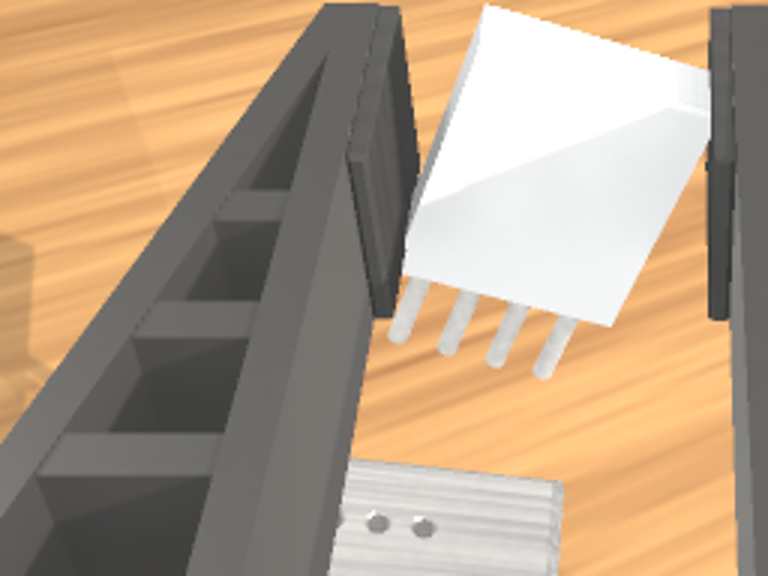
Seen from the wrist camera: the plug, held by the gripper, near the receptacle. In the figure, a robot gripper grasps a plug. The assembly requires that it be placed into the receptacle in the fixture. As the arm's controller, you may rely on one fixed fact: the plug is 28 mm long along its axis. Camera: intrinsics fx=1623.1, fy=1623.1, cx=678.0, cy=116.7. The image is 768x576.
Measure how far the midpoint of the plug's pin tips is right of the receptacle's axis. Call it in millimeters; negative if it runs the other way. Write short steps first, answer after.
Tip at (470, 354), receptacle at (355, 519)
Gap along the axis ≈ 18.8 mm
Pushed straight in, it lands at (446, 512)
Its miss has a component of 90.0 px right
Scale that way ≈ 13.11 px/mm
Offset = 90.0 / 13.11 = 6.9 mm
So: +6.9
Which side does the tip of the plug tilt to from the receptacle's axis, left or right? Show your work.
Tip at (470, 354)
20 mm back along its center line: (560, 155)
If it were straight, that would be at (502, 144)
The difference has a component of 59.3 px right
At about 16.01 px/mm, that's 59.3 / 16.01 = 3.7 mm
Its upper end leans asin(3.7 / 20) = 11° that way, so its tip points left
So: left
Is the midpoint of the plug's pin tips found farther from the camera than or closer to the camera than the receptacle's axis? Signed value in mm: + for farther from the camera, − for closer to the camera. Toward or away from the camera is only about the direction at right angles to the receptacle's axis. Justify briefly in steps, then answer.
Tip at (470, 354), receptacle at (355, 519)
Gap along the axis ≈ 18.8 mm
Pushed straight in, it lands at (446, 512)
Its miss has a component of 15.0 px farther from the camera
Scale that way ≈ 10.97 px/mm
Offset = 15.0 / 10.97 = 1.4 mm
So: +1.4
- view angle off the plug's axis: 42 degrees
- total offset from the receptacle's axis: 7.0 mm
